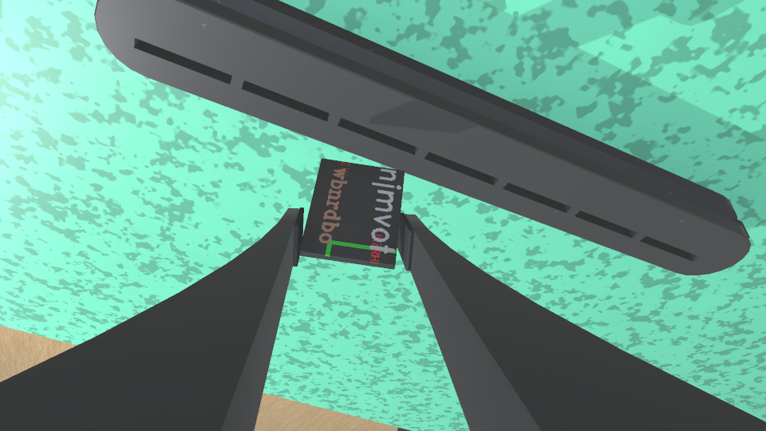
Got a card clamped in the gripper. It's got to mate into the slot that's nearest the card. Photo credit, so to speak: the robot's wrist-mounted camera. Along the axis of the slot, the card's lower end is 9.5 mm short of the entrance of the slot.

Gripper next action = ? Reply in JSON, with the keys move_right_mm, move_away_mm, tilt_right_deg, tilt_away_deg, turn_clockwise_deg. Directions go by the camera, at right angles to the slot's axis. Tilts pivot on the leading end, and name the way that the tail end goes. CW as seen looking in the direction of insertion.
{"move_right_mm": 3.6, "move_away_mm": -3.4, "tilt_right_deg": 1, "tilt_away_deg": -3, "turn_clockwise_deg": 17}
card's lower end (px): (363, 166)
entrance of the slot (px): (379, 137)
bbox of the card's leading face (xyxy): [321, 157, 404, 175]
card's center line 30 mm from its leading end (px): (348, 254)
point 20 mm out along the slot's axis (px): (373, 186)
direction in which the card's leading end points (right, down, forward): [0.10, -0.79, 0.60]
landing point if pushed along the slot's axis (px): (366, 144)
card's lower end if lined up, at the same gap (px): (376, 159)
